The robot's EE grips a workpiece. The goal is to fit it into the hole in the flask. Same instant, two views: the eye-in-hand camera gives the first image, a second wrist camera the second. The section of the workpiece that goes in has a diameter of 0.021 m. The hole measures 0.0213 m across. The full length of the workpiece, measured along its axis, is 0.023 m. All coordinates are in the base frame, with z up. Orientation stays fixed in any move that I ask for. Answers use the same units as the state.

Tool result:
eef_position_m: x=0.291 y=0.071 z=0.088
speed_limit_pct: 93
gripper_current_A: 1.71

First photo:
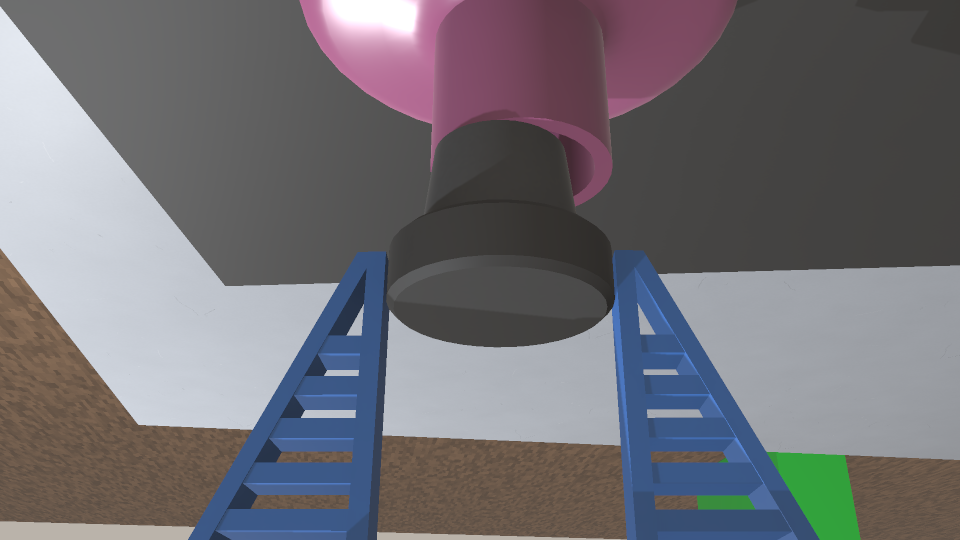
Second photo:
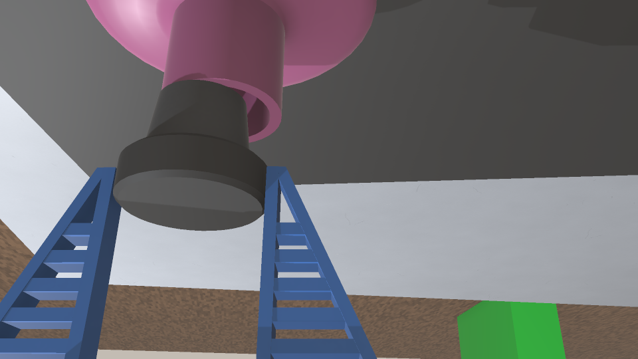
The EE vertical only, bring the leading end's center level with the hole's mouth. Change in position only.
x=0.000 y=0.000 z=0.000

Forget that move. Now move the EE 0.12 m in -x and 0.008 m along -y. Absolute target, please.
x=0.171 y=0.063 z=0.088
